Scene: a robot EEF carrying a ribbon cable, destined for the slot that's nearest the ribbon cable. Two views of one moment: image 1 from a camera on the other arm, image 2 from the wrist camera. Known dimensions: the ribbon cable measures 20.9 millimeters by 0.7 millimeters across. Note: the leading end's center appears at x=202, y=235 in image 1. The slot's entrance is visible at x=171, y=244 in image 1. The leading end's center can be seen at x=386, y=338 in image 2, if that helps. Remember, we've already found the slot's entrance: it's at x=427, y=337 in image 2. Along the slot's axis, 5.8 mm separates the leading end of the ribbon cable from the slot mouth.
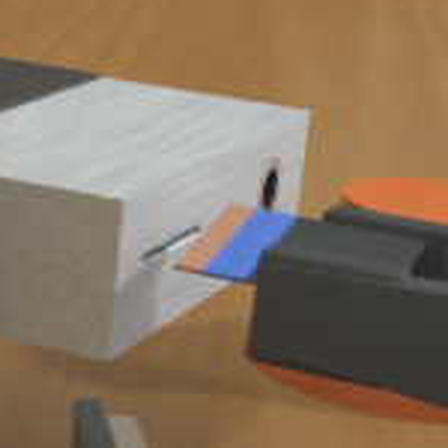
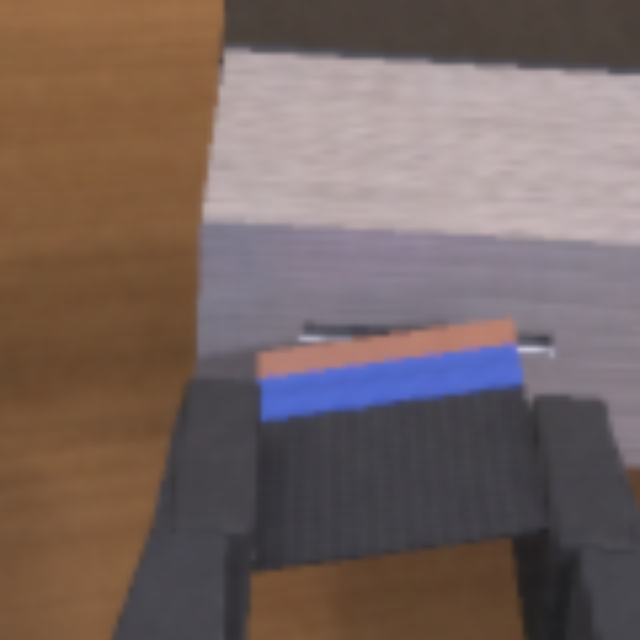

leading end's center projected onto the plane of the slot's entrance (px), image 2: x=384, y=303
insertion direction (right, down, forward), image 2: [-0.04, -0.42, 0.91]
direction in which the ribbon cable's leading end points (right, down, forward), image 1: [-0.87, -0.21, 0.46]

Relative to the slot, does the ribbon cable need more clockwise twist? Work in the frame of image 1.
Yes.

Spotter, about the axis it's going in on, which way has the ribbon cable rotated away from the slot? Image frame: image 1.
Counterclockwise

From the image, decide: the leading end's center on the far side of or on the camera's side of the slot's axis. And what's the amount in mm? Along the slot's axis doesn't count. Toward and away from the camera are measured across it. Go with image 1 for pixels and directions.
4.6 mm to the camera's side

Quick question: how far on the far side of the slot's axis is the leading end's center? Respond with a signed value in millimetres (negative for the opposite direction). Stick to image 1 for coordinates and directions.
-4.6
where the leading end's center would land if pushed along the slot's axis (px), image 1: x=163, y=227

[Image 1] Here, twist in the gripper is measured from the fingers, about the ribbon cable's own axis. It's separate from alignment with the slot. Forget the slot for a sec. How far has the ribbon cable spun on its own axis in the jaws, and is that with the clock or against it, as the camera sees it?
12.2 degrees against the clock
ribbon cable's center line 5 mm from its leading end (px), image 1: x=237, y=242
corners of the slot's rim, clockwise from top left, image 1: x=142, y=255, x=199, y=224, x=198, y=232, x=141, y=264
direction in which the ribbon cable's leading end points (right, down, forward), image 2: [-0.04, -0.41, 0.91]
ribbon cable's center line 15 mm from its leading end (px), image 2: x=392, y=442
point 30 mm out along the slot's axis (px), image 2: x=446, y=555
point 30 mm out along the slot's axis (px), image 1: x=380, y=285
